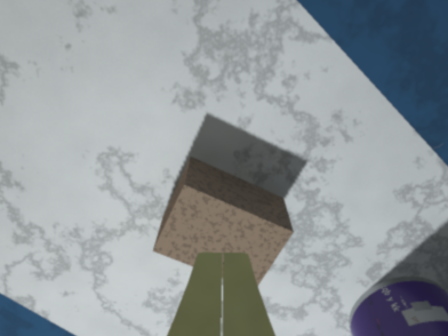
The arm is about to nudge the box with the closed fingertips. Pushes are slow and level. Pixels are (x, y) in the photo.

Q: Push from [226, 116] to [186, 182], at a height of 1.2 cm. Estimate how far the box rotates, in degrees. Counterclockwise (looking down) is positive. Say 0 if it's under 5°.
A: 18

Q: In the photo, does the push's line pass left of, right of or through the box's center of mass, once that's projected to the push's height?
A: Left of it

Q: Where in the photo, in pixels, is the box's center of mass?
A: [222, 222]

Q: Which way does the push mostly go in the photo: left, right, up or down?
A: down
